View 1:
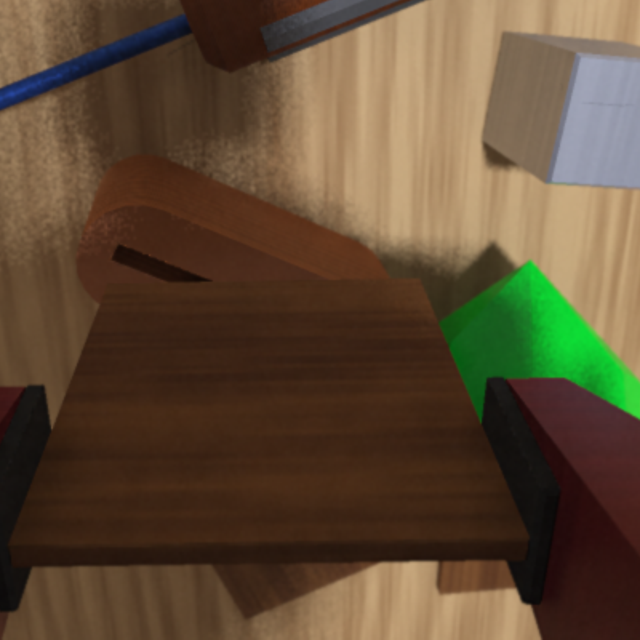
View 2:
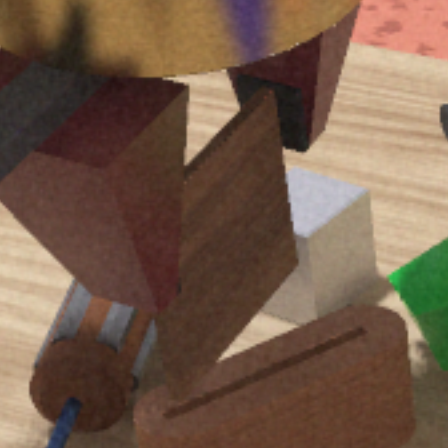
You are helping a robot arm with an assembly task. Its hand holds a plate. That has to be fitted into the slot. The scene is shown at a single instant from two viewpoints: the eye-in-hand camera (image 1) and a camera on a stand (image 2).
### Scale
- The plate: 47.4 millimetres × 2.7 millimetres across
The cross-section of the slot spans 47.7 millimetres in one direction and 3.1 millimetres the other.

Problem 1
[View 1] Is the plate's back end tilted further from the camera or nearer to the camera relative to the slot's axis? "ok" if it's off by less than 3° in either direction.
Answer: ok

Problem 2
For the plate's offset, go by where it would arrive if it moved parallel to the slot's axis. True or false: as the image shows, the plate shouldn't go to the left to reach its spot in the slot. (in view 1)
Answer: False

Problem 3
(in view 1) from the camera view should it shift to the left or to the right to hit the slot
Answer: to the left

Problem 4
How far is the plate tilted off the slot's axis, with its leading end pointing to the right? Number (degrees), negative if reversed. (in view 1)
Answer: +6

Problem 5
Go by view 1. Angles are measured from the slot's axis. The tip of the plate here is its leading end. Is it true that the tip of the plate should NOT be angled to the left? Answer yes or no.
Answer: no

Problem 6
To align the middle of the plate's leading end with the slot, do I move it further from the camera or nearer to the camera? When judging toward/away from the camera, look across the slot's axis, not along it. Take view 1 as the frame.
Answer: further

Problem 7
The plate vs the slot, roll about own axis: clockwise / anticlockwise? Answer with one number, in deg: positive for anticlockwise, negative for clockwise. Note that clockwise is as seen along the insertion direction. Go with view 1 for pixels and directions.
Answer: +28
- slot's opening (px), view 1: [248, 305]
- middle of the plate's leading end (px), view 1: [263, 288]
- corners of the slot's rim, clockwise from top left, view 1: [118, 244], [375, 347], [367, 361], [110, 260]
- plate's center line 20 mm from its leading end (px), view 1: [264, 370]
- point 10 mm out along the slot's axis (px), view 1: [254, 338]
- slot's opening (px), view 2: [266, 371]
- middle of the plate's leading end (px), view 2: [236, 330]
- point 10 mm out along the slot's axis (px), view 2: [261, 332]
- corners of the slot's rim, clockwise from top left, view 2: [160, 412], [358, 326], [366, 332], [168, 419]
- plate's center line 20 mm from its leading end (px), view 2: [224, 256]
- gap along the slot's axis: 7.6 mm
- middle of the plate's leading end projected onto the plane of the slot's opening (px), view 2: [240, 359]
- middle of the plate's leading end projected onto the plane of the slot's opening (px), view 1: [258, 266]
